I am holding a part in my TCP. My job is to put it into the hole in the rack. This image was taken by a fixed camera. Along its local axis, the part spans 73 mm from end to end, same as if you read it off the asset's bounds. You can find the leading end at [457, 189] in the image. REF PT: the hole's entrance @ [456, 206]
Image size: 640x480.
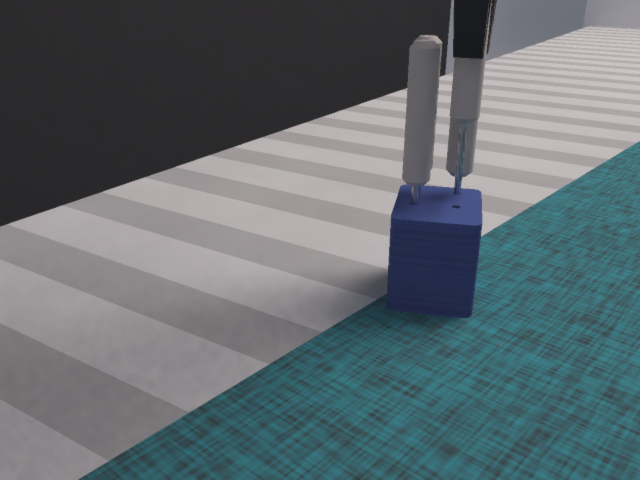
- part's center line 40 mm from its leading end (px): [468, 73]
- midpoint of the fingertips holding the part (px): [471, 55]
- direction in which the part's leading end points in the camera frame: [-0.01, 0.92, 0.39]
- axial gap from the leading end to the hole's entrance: 6.4 mm
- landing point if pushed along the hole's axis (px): [455, 206]
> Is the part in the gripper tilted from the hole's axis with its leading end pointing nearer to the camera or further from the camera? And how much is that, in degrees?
nearer, 0.2°
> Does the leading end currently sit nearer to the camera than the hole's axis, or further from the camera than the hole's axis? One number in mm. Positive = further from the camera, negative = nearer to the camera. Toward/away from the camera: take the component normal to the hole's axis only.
0.0
